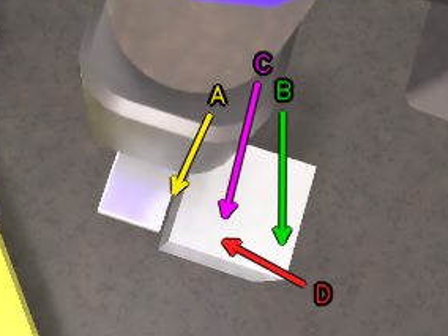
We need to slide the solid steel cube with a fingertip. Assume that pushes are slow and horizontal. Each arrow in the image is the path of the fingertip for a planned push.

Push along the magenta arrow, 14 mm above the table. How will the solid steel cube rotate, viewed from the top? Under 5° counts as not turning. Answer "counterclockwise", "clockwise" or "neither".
neither
